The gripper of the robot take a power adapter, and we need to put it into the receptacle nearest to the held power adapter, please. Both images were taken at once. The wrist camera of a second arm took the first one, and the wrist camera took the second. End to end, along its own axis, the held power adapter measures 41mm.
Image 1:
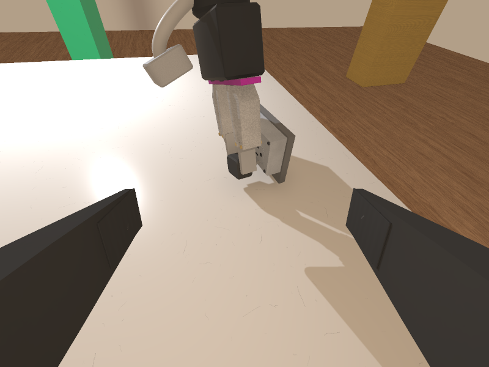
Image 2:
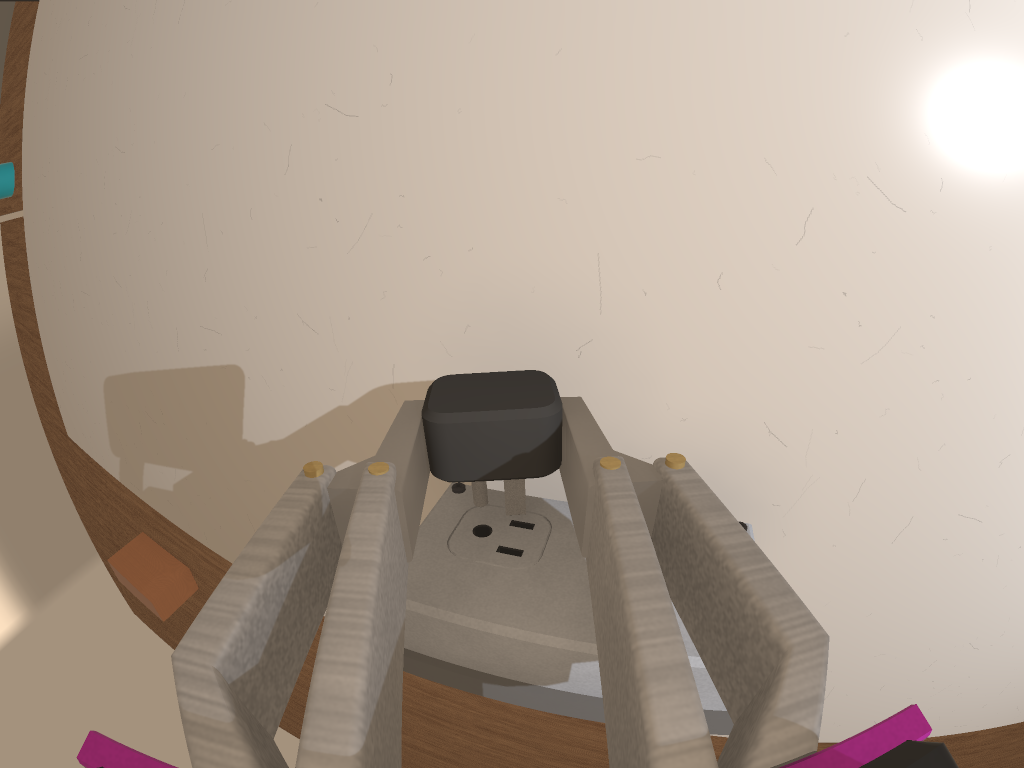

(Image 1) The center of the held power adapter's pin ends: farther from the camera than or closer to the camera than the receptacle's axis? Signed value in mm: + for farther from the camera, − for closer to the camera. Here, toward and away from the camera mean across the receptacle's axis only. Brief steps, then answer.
Image 1: leading end at (257, 160), receptacle at (258, 152)
Image 2: leading end at (499, 502), receptacle at (500, 534)
Let g be the gap along the axis, d the offset away from image 1's camera, and s the offset downward in image 1
s ≈ 11.0 mm
In image 1 it looks 5.0 mm out along the axis: 0.9 g + 0.43 d - 0.01 s = 5.0
In image 2 it looks 0.0 mm across the axis (right is positive): 0.92 d - 0.38 s = 0.0
Solving: g = 3.5 mm, d = 4.5 mm
Answer: +4.5
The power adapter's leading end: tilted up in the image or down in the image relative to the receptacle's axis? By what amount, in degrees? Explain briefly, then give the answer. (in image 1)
Leading end at (257, 160)
30 mm back along its center line: (239, 165)
If it were straight, that would be at (238, 165)
The difference has a component of 0.2 px up in the image
At about 0.71 px/mm, that's 0.2 / 0.71 = 0.3 mm
Its tail end leans asin(0.3 / 30) = 1° that way, so its leading end points down in the image
Answer: Down, 1°
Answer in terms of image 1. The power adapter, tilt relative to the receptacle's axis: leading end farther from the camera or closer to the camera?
Farther
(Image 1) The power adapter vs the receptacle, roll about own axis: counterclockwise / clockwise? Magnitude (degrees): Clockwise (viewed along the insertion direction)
Counterclockwise, 20°
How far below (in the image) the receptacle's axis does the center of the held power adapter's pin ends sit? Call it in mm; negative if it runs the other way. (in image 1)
+11.0
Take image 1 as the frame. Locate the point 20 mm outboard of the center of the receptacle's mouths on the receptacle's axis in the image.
(246, 155)
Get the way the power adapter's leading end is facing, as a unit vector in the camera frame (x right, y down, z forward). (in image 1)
[0.89, -0.27, 0.37]
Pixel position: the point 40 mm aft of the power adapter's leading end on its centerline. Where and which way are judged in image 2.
(491, 391)
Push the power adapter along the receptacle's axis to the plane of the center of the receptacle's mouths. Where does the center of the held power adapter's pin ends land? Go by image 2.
(499, 510)
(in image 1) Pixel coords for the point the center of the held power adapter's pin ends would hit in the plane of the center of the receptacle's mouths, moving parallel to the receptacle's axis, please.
(259, 160)
